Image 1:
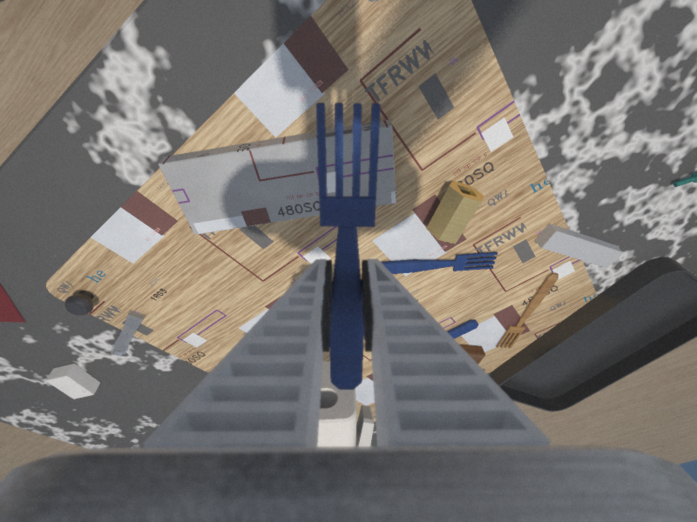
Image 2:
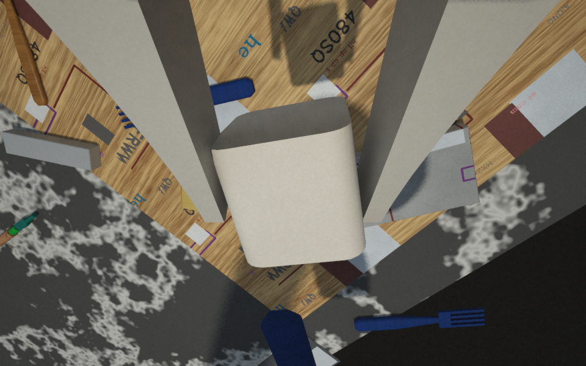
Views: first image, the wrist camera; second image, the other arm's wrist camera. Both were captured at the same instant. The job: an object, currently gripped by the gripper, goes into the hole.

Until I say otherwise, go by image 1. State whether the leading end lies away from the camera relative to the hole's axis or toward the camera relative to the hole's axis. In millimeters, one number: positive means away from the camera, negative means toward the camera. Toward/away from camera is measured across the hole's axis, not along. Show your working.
Image 1: leading end at (346, 386), hole at (319, 398)
Image 2: leading end at (278, 315), hole at (309, 237)
Let g be the gap along the axis, d the offset away from image 1's camera, and s the offset to the right in image 1
s ≈ 13.0 mm
In image 1 it looks 3.4 mm out along the axis: 0.57 g + 0.82 d - 0.05 s = 3.4
In image 2 it looks 21.7 mm out along the axis: 0.81 g - 0.58 d - 0.12 s = 21.7
Solving: g = 21.5 mm, d = -10.0 mm
So: -10.0

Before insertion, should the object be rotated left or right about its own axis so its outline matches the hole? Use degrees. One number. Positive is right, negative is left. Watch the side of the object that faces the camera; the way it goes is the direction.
2

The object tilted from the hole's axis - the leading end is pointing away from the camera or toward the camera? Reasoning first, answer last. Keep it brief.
Leading end at (346, 386)
50 mm back along its center line: (347, 291)
If it were straight, that would be at (345, 299)
The difference has a component of 9.5 px away from the camera
At about 1.75 px/mm, that's 9.5 / 1.75 = 5.4 mm
Its tail end leans asin(5.4 / 50) = 6° that way, so its leading end points toward the camera
So: Toward

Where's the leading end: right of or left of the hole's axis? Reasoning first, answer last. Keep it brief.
Leading end at (346, 386), hole at (319, 398)
Gap along the axis ≈ 21.7 mm
Pushed straight in, it lands at (346, 414)
Its miss has a component of 26.8 px right
Scale that way ≈ 2.05 px/mm
Offset = 26.8 / 2.05 = 13.1 mm
So: Right

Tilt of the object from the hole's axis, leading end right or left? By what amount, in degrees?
Left, 1 deg

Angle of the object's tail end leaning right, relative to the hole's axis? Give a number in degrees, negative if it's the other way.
1
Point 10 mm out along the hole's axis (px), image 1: (318, 385)
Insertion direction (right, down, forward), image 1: [0.00, 0.83, 0.56]
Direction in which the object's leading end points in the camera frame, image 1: [-0.01, 0.89, 0.46]
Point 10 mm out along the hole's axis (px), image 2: (314, 262)
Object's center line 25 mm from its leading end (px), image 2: (293, 356)
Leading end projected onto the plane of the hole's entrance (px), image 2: (262, 263)

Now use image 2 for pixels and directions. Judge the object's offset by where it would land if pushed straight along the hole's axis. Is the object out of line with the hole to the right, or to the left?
left

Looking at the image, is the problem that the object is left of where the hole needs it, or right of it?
It's left of it.
